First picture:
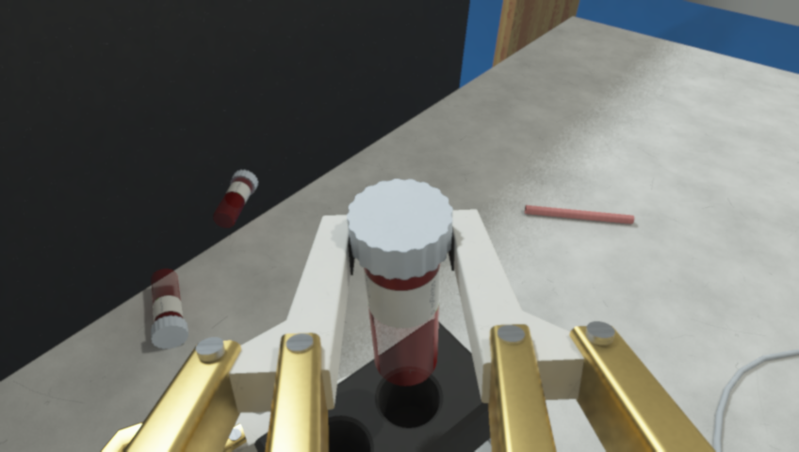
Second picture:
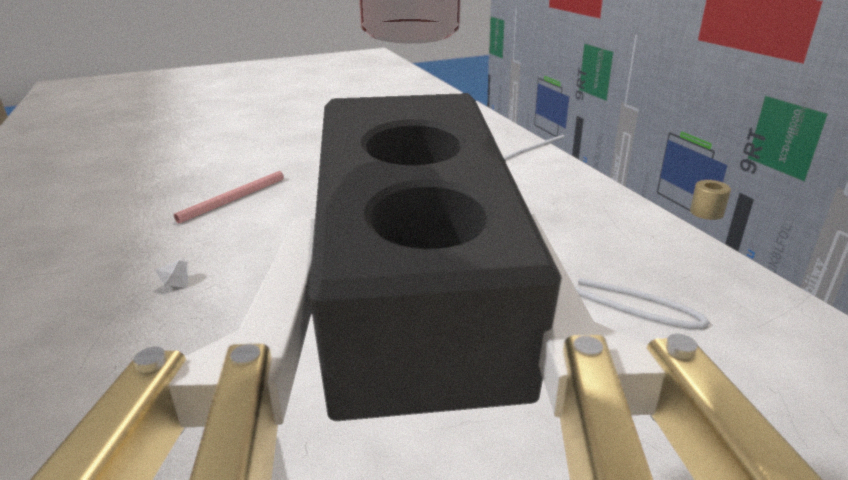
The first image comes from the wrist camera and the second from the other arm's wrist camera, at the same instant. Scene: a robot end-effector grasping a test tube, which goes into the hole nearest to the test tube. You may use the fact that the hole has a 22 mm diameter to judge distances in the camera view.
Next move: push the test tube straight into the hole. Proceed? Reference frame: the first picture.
Yes. It's lined up and straight, so push it straight in.
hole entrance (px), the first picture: (409, 396)
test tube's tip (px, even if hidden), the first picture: (405, 358)
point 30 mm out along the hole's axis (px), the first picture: (407, 350)
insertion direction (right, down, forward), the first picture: [0.03, 0.71, 0.70]
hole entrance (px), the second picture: (413, 140)
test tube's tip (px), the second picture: (410, 30)
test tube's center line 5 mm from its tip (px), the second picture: (410, 4)
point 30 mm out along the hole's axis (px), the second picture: (411, 3)
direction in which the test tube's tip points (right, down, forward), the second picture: [-0.01, 0.81, 0.58]
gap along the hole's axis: 25 mm
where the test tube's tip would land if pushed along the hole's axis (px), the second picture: (411, 141)
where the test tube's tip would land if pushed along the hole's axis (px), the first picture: (407, 396)
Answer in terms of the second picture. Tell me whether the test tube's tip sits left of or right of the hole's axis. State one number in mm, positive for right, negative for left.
0
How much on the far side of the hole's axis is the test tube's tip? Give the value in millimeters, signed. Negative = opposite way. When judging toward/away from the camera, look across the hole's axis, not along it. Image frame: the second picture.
0
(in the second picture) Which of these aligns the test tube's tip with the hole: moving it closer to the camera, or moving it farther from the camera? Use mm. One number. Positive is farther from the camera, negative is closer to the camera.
0
